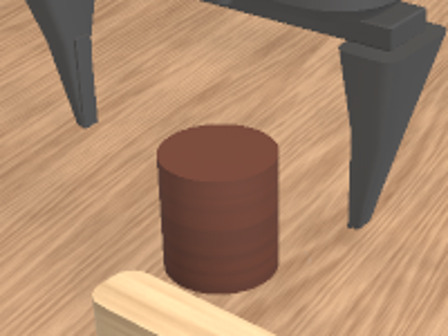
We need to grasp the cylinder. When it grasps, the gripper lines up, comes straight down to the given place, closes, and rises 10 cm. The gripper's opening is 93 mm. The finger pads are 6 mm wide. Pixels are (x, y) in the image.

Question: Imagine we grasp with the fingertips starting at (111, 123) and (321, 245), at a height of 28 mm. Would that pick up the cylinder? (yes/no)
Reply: yes
